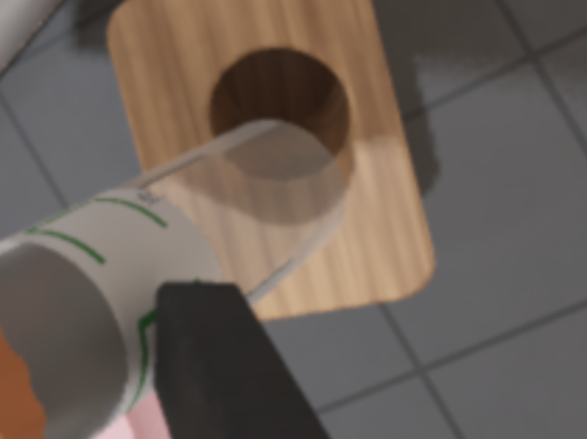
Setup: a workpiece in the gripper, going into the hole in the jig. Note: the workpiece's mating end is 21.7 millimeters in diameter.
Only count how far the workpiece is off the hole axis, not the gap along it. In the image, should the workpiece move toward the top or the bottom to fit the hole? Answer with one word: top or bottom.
top

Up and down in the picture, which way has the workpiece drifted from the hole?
Down

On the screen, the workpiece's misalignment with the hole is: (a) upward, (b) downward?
(b) downward

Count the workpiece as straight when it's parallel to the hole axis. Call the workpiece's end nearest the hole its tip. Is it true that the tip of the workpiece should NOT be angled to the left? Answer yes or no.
no
